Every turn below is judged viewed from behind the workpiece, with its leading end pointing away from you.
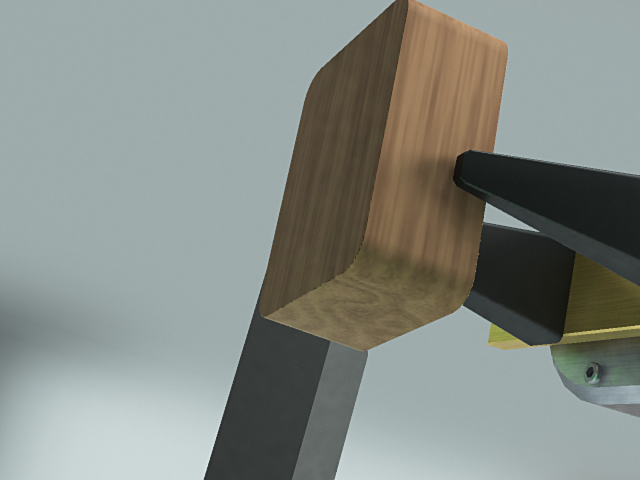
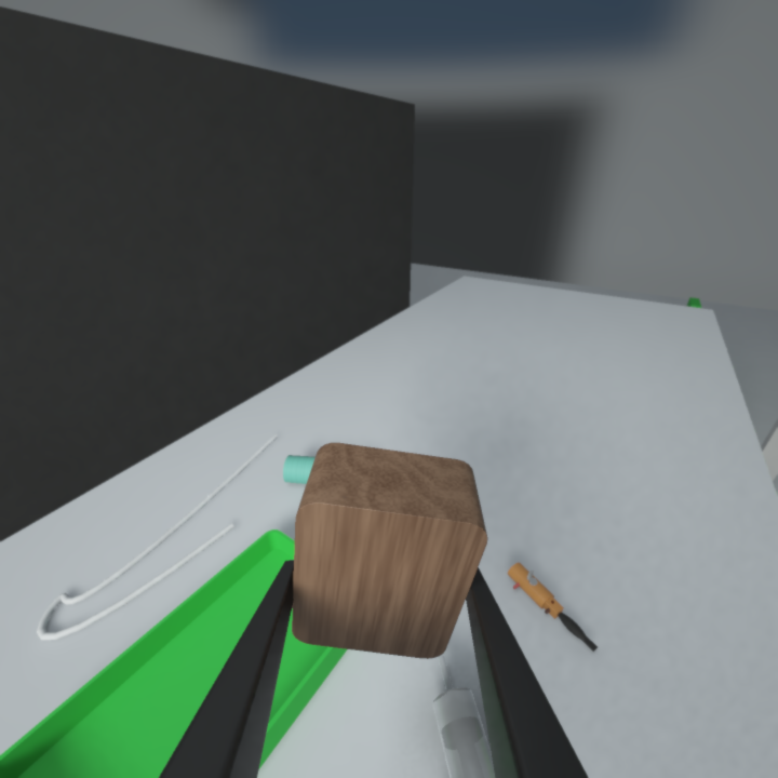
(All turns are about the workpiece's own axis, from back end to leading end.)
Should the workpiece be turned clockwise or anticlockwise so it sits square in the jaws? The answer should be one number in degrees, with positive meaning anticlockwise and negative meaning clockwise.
8
